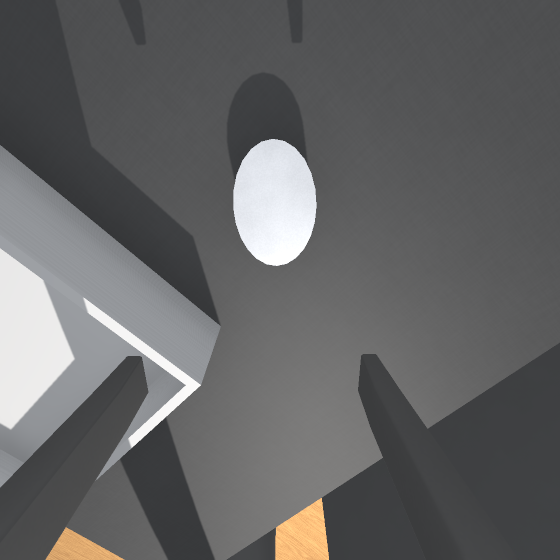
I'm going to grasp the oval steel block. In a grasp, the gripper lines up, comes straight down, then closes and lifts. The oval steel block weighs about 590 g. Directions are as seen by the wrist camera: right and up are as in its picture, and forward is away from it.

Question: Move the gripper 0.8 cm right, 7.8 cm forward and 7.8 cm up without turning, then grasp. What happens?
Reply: It's held firmly, and lifts cleanly.

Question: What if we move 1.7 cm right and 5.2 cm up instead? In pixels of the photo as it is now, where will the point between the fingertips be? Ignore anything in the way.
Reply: [302, 218]

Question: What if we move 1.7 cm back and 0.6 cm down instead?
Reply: [247, 412]

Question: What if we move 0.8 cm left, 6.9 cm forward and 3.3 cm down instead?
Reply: [248, 399]

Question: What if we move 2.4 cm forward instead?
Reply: [257, 357]

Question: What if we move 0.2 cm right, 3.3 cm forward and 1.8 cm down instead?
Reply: [262, 393]

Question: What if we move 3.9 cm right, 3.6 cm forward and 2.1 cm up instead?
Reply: [347, 303]
